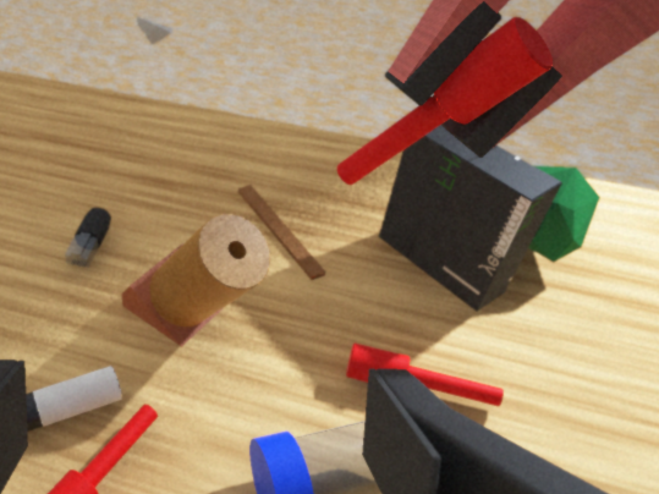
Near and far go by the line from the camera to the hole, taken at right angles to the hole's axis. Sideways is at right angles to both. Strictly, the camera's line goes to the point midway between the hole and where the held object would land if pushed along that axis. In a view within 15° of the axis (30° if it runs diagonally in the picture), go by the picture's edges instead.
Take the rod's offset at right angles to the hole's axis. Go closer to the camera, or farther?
Closer.
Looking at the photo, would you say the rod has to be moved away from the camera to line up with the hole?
No
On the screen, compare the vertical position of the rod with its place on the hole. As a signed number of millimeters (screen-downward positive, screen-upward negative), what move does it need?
-2.7 mm
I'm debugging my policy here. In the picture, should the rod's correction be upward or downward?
Upward
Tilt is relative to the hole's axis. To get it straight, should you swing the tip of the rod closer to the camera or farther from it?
farther
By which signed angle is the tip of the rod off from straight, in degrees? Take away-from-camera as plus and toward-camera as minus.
-11°
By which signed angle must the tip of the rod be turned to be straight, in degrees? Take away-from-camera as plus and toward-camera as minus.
+11°
